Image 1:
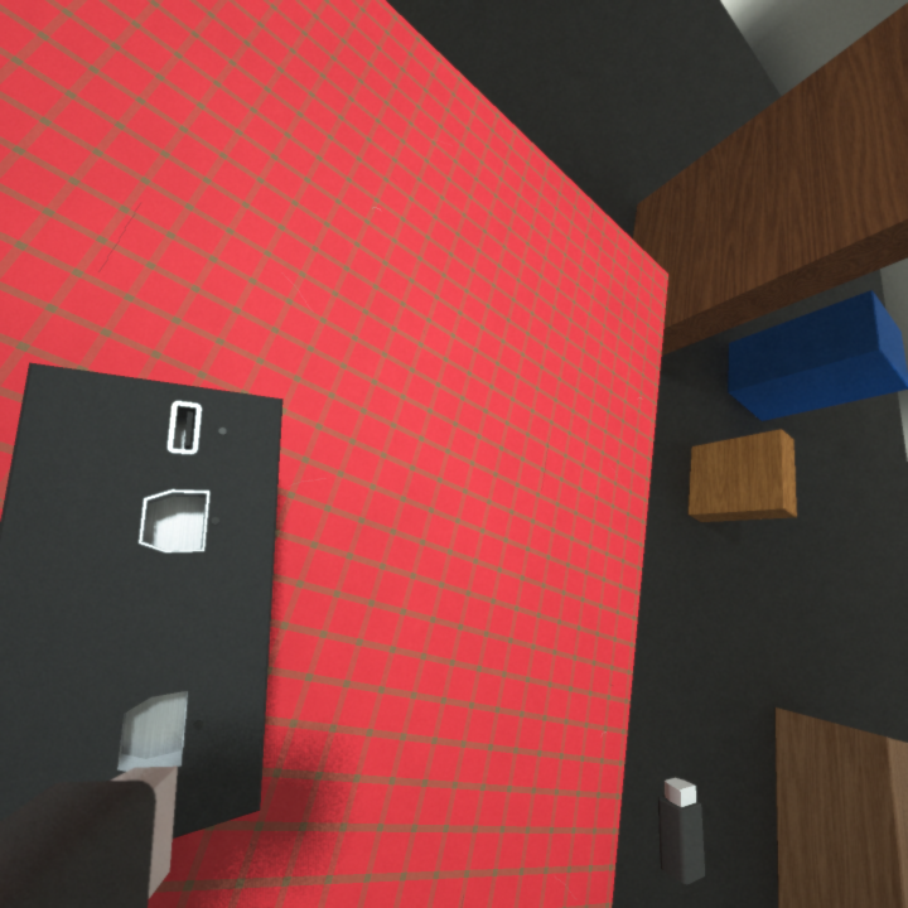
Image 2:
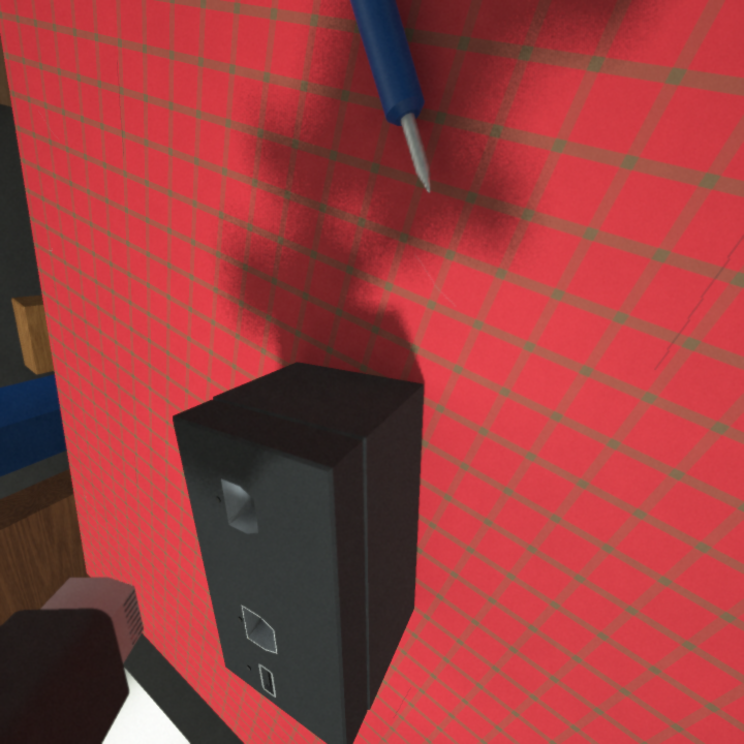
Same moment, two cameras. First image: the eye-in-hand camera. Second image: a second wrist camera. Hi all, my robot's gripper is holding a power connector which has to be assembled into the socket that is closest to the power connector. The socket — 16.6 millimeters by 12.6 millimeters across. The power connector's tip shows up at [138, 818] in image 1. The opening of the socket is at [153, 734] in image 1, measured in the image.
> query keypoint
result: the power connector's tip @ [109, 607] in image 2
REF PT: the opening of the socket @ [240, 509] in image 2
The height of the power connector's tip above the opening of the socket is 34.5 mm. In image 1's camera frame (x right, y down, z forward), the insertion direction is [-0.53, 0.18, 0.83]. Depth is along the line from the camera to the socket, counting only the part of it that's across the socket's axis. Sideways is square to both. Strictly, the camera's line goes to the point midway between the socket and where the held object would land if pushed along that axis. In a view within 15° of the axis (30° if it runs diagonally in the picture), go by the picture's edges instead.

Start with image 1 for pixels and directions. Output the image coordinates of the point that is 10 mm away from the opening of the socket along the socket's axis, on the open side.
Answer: [151, 750]
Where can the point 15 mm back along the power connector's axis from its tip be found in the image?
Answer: [61, 895]
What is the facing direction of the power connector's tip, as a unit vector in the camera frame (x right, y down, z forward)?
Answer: [-0.03, 0.14, 0.99]
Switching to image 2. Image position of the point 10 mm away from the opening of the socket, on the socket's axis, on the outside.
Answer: [210, 532]
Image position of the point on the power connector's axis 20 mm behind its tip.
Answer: [19, 729]
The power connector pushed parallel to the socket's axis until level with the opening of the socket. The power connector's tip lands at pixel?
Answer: [241, 505]
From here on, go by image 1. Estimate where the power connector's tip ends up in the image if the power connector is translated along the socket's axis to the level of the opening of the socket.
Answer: [149, 742]
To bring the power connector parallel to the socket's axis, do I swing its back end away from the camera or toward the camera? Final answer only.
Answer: toward
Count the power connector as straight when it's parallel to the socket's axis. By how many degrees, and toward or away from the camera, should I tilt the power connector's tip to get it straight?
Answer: 5.1 degrees, away from the camera.
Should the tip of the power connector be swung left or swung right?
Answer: It should be swung left.
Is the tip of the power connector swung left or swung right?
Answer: It's swung right.
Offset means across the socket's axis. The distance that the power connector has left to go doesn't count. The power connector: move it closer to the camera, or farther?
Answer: Closer
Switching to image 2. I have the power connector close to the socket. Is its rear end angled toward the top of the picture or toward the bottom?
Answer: Bottom
